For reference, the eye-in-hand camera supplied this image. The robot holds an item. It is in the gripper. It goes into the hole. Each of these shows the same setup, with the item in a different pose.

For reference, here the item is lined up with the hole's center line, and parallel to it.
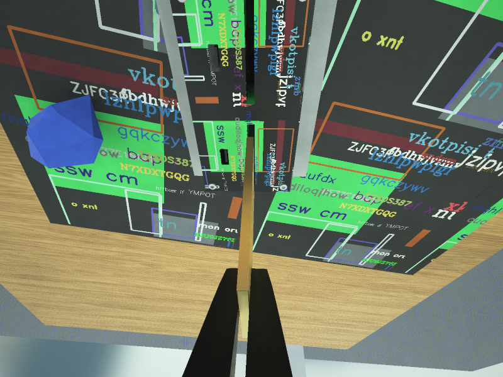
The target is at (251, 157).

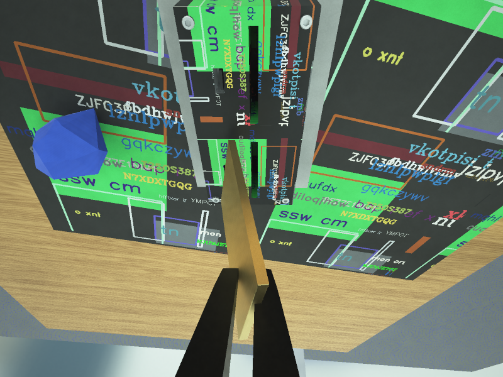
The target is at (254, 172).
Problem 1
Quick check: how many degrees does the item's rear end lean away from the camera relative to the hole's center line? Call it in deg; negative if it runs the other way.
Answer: -3

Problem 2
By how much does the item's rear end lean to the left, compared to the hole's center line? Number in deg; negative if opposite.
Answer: -11

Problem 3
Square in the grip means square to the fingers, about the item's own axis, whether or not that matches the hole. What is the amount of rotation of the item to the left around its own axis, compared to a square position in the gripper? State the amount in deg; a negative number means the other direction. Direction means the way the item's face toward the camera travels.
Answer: -10

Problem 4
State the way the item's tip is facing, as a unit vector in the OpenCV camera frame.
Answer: [-0.17, -0.67, 0.72]

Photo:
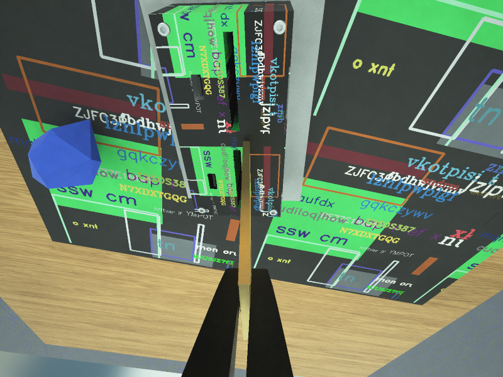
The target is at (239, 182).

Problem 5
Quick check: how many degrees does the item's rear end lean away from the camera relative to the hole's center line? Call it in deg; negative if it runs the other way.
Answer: 0

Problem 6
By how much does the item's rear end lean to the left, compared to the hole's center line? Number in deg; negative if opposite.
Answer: -4

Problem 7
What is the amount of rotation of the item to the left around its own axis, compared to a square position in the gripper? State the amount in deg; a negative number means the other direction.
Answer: 0

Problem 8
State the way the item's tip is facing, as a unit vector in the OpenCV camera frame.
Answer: [-0.01, -0.66, 0.75]

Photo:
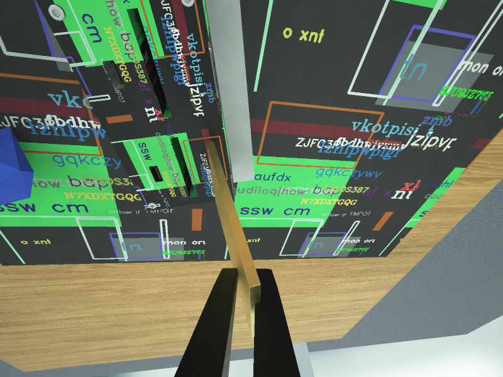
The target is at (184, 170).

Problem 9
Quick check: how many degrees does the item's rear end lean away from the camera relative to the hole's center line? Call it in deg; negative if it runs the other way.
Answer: -2

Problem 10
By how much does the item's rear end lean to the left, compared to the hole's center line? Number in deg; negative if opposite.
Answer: -9

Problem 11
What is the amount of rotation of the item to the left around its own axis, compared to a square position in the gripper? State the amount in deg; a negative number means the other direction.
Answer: 0

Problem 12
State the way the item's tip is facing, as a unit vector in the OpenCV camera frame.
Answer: [-0.28, -0.66, 0.70]

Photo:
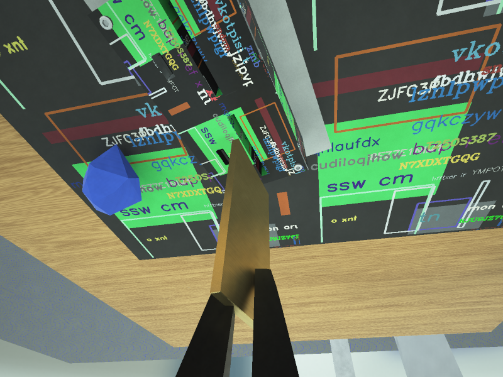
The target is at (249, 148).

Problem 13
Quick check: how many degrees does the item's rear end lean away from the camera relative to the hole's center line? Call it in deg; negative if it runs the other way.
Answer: 0

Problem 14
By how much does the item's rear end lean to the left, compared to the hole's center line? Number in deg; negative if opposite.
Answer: 0

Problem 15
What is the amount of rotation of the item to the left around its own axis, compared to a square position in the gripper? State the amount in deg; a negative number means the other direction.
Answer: 22

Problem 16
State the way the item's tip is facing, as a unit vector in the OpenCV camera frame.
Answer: [0.03, -0.70, 0.71]
